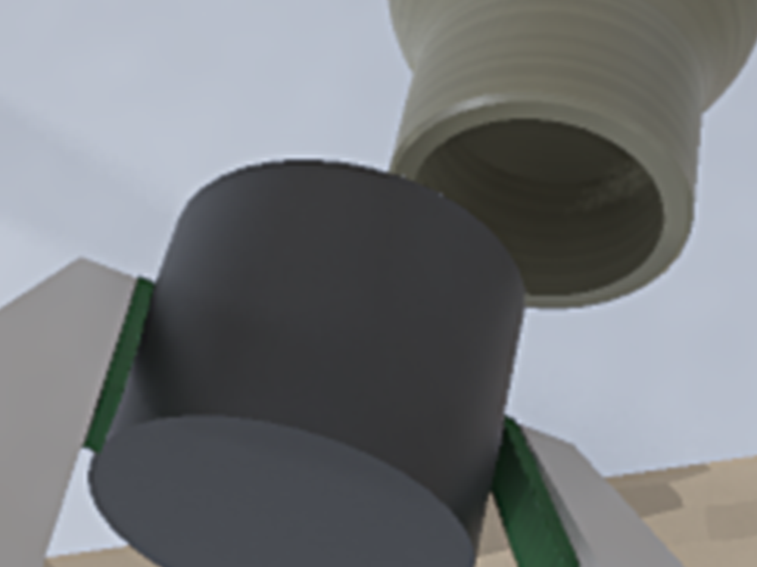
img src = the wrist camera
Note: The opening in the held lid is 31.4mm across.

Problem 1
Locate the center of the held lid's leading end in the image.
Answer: (346, 279)
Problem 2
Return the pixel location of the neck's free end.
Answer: (535, 212)
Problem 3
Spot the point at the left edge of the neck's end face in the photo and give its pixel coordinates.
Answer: (391, 182)
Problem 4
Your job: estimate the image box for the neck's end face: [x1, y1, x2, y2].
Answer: [390, 102, 685, 309]
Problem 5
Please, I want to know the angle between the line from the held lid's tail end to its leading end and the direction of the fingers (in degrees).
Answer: 41°
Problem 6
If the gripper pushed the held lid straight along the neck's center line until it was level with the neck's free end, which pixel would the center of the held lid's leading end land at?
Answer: (369, 191)
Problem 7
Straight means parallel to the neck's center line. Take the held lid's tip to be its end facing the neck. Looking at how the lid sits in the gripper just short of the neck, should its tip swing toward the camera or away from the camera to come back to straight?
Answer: Its tip should swing 4° away from the camera.
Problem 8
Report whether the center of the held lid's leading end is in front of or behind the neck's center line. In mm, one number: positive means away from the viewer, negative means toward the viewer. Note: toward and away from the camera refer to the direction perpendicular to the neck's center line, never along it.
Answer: 1.8
